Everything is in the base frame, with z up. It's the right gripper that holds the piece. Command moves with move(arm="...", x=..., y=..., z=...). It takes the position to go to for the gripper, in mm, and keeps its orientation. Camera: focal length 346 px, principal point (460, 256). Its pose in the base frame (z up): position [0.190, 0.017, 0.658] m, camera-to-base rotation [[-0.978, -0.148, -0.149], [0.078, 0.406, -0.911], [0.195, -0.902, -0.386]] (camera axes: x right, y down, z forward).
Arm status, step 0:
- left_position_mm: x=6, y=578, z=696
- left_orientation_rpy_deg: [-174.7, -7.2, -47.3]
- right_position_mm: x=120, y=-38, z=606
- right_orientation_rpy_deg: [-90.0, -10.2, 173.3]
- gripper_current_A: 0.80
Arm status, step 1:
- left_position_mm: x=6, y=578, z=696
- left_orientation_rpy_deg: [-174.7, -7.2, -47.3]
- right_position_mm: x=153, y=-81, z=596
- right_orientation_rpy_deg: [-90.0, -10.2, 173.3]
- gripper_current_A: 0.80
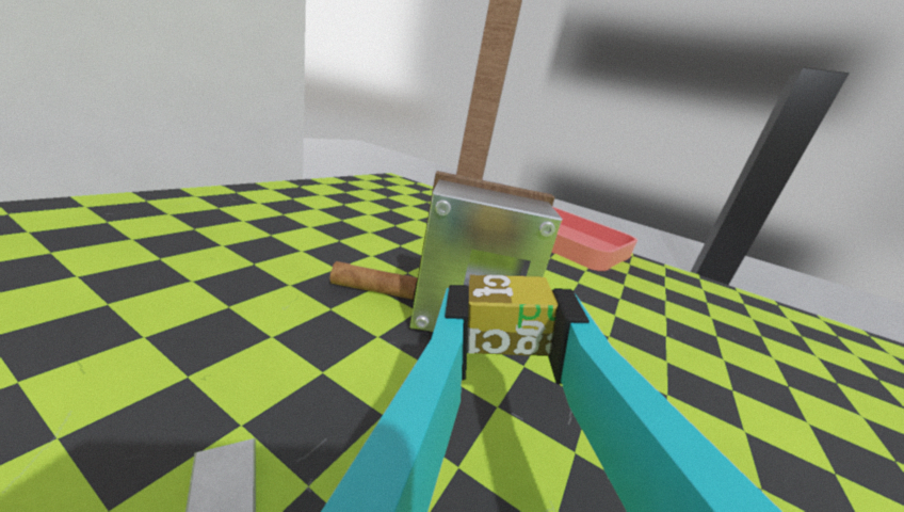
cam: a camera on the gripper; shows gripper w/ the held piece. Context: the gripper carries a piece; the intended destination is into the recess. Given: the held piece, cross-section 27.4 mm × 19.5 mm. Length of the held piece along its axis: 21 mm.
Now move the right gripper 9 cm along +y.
move(arm="right", x=153, y=9, z=596)
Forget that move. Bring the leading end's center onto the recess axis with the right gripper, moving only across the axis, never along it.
move(arm="right", x=153, y=-81, z=589)
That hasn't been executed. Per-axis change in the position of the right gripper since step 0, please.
x=33, y=-43, z=-10
